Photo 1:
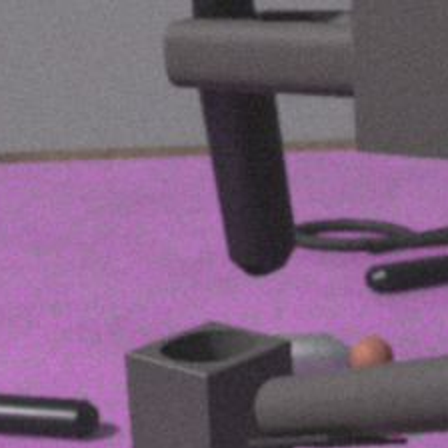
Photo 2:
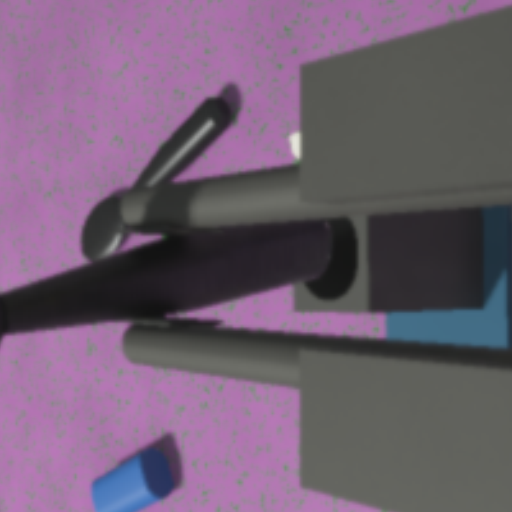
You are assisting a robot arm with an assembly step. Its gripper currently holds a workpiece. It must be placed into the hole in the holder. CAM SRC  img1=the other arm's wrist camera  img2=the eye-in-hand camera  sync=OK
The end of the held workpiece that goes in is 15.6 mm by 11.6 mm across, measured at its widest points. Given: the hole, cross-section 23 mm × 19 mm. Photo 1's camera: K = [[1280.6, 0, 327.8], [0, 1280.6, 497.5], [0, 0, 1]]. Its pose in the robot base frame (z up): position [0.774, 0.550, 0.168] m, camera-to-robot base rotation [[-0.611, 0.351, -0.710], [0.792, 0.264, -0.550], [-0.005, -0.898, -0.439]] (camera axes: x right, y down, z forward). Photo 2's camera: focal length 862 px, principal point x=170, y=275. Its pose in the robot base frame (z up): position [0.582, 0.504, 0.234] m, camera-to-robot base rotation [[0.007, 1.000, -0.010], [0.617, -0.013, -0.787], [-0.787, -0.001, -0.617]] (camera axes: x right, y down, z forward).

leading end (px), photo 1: x=266, y=267
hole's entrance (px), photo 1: x=209, y=345
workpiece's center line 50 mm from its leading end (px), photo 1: x=226, y=24
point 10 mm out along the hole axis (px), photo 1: x=206, y=302
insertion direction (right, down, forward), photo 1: [0.01, 0.90, 0.44]
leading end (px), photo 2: x=320, y=240
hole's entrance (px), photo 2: x=327, y=254
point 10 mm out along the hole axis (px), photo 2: x=299, y=253
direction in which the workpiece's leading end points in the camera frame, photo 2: [0.78, -0.18, 0.60]
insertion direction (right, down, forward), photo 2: [0.79, 0.00, 0.62]
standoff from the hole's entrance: 20.1 mm
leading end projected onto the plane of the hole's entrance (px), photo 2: x=378, y=242
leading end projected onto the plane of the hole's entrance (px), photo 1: x=268, y=357

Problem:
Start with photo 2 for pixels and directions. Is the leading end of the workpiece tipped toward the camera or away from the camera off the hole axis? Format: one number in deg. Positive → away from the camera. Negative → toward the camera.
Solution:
0

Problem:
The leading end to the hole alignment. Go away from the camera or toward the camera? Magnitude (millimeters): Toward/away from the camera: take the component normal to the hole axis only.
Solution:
away, 15.4 mm

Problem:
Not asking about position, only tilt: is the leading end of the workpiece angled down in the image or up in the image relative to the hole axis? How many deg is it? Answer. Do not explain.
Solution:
up, 11 deg

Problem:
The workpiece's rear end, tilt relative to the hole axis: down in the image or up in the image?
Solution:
down

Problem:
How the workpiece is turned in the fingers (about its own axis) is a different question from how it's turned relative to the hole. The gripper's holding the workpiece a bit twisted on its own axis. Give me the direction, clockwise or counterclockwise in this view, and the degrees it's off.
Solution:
Clockwise, 9°

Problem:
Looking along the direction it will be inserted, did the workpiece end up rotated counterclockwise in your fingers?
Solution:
No

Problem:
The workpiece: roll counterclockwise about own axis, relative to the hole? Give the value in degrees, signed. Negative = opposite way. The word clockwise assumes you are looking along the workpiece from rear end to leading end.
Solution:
-10

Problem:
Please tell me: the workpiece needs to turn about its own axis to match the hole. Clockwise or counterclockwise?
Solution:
counterclockwise

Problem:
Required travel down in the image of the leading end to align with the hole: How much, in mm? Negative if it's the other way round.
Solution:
3.1

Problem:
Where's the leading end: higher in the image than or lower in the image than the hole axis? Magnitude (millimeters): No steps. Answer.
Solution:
higher, 3.1 mm

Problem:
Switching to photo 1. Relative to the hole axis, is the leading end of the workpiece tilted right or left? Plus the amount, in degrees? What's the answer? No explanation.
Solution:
right, 7 deg

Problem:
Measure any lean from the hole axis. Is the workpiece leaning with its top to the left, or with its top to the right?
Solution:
Top to the left

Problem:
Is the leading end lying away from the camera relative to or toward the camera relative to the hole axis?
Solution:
toward

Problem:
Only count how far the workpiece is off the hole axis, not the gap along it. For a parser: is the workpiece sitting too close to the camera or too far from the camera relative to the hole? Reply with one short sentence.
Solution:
It is too close to the camera.
